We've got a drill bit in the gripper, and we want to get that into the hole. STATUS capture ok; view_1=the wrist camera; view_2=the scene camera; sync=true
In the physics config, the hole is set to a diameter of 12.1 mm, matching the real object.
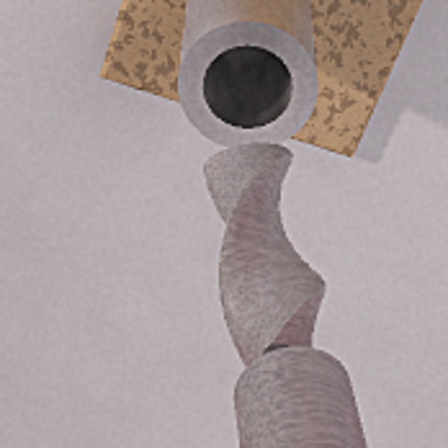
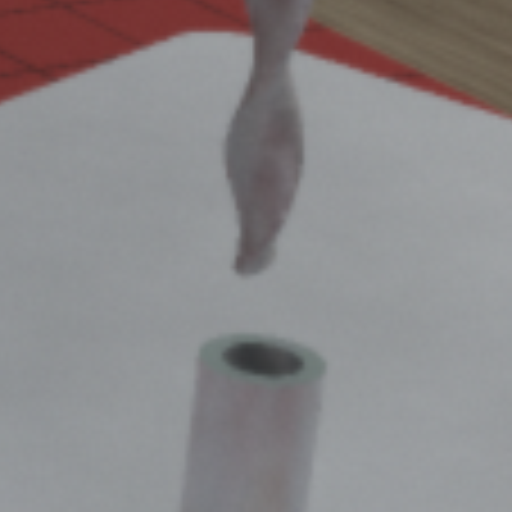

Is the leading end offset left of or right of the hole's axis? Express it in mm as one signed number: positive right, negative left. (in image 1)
0.1
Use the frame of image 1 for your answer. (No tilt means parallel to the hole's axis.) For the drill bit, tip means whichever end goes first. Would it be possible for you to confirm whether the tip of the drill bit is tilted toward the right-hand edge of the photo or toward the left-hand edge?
It is tilted toward the left-hand edge.
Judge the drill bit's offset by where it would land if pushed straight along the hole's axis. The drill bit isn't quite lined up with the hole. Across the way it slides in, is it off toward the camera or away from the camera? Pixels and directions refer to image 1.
away
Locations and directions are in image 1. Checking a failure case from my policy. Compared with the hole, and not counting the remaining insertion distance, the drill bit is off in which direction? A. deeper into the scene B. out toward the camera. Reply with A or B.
A
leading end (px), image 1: [248, 161]
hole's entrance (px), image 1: [247, 87]
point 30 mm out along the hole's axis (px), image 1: [247, 201]
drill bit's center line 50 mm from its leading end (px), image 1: [297, 419]
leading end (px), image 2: [255, 259]
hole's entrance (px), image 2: [262, 359]
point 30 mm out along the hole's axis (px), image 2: [287, 166]
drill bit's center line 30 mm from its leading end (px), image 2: [270, 68]
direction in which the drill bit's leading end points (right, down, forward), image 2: [-0.10, 0.86, 0.50]
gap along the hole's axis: 14.7 mm
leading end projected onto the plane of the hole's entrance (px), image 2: [243, 353]
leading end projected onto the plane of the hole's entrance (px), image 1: [248, 109]
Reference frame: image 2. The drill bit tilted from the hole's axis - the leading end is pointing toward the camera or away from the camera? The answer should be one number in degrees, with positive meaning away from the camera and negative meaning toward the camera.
5
